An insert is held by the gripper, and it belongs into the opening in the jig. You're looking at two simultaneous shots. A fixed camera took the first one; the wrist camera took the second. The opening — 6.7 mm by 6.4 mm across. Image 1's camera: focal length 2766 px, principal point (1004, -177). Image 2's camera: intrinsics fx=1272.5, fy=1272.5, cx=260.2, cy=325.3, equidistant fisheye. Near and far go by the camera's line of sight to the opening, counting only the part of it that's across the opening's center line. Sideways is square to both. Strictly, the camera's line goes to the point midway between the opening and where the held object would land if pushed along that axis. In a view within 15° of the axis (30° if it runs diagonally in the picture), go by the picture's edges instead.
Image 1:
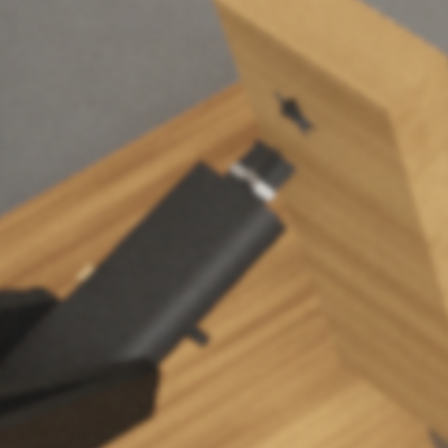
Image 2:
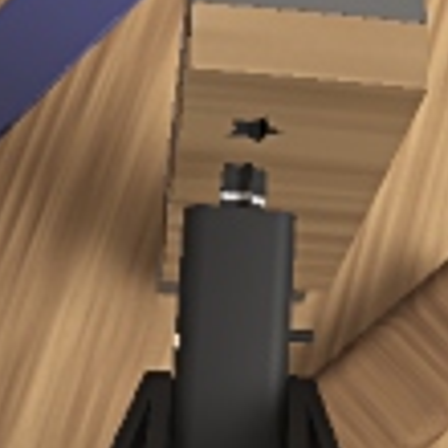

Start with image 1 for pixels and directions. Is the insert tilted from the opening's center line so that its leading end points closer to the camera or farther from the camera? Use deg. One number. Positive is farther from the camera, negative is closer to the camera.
-7
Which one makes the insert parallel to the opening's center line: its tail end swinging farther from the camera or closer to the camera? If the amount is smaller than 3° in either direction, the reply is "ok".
Closer
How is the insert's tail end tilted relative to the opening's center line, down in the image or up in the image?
Down
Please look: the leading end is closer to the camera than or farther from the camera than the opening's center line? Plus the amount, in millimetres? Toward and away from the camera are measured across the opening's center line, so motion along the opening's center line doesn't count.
4 mm farther
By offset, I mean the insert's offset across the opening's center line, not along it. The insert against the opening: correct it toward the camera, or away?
toward the camera
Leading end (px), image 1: (279, 156)
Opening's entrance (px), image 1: (294, 114)
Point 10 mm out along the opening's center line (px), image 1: (219, 178)
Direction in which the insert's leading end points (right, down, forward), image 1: [0.59, -0.68, 0.43]
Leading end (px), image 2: (242, 168)
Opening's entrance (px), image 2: (253, 129)
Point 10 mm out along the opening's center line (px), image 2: (250, 211)
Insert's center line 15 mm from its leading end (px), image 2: (235, 297)
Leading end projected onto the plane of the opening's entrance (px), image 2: (243, 146)
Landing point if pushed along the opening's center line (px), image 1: (299, 139)
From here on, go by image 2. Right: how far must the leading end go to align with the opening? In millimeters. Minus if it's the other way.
1
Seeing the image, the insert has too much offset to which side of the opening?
The left
